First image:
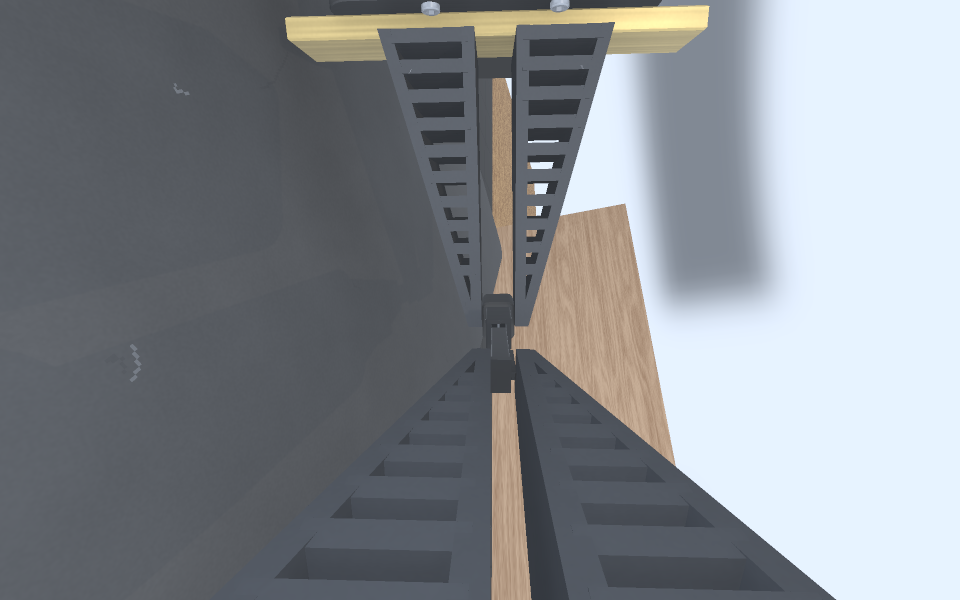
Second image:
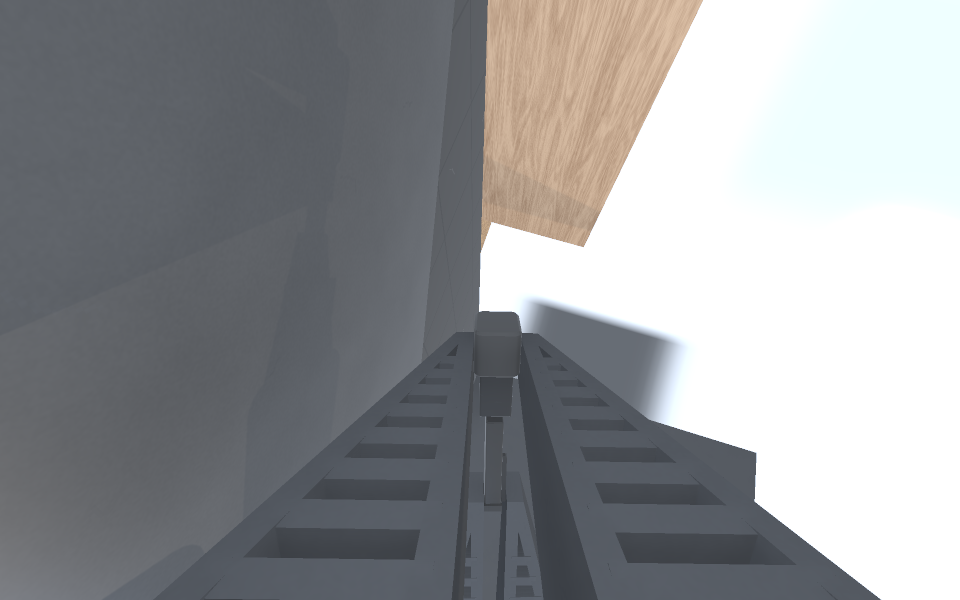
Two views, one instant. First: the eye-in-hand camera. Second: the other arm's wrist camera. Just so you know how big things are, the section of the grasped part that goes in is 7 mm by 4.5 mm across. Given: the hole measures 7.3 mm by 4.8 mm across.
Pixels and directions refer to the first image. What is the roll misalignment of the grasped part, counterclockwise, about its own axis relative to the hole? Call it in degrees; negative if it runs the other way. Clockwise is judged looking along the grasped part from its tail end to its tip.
-2
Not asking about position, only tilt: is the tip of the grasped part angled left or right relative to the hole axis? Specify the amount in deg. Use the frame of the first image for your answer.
0°
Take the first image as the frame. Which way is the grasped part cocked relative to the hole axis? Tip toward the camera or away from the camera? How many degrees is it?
away, 3°
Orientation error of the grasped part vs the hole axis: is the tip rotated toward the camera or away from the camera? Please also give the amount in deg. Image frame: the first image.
away, 3°
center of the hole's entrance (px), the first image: [498, 334]
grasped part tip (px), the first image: [498, 338]
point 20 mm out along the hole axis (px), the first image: [500, 362]
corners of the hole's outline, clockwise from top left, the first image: [490, 323], [506, 323], [506, 345], [491, 345]
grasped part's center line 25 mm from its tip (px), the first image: [500, 371]
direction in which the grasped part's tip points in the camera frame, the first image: [0.01, -0.23, 0.97]
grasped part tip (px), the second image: [494, 414]
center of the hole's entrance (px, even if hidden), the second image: [494, 405]
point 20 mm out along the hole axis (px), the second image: [492, 465]
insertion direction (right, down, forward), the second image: [0.02, -0.93, -0.36]
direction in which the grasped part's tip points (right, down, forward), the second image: [0.02, -0.95, -0.31]
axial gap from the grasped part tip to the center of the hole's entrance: 3.0 mm
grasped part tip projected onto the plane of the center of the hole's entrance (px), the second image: [494, 405]
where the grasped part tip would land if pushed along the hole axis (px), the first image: [498, 334]
